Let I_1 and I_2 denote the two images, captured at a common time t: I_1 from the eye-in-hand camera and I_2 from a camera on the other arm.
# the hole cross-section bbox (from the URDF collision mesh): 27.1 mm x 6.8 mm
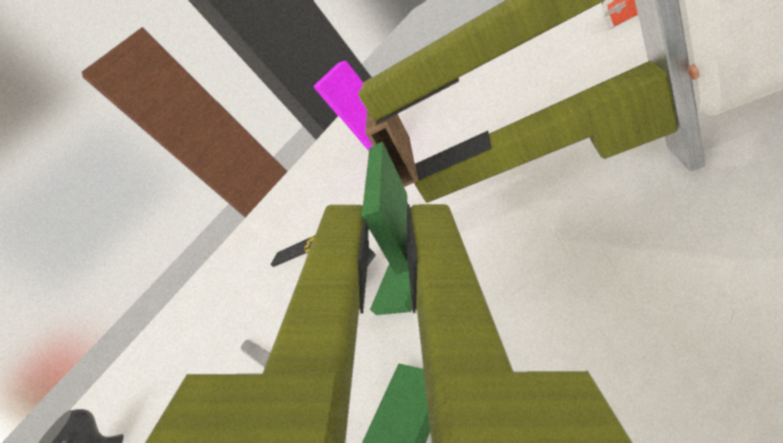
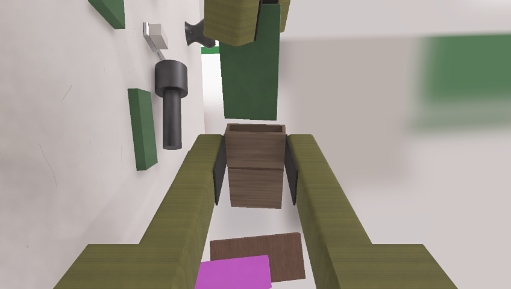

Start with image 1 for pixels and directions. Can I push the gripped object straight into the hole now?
Not yet. Tilt the gripped object's rear end 2° right, pivoting on its tip. Twist it 3° counterclockwise, as seen from its rear end. Shift the gripped object 2.1 mm right and 3.6 mm closer to the camera. Then slide it straight in.
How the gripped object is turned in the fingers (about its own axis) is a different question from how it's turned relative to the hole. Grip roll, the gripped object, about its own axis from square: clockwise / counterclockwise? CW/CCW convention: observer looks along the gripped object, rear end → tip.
counterclockwise
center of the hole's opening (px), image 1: (392, 158)
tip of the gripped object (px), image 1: (388, 171)
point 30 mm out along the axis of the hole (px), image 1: (396, 192)
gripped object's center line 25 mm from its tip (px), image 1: (388, 202)
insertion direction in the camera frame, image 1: [-0.04, -0.55, 0.83]
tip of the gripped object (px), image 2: (250, 117)
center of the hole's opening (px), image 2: (255, 128)
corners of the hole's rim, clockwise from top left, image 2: (230, 124), (282, 125), (282, 132), (228, 131)
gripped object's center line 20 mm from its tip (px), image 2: (250, 78)
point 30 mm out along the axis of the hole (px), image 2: (254, 69)
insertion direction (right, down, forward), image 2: [0.01, 0.83, 0.55]
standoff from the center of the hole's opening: 4.5 mm
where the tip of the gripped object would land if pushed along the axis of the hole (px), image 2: (251, 125)
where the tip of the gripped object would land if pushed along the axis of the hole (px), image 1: (388, 166)
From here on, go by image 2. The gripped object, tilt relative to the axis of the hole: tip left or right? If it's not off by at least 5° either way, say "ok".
ok
